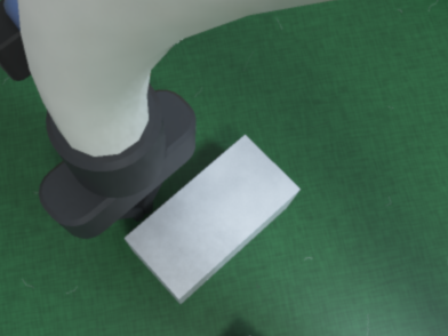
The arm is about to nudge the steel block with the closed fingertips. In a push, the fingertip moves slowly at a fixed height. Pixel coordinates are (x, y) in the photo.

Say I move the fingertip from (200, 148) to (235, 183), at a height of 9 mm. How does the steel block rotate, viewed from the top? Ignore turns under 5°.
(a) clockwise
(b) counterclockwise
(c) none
a
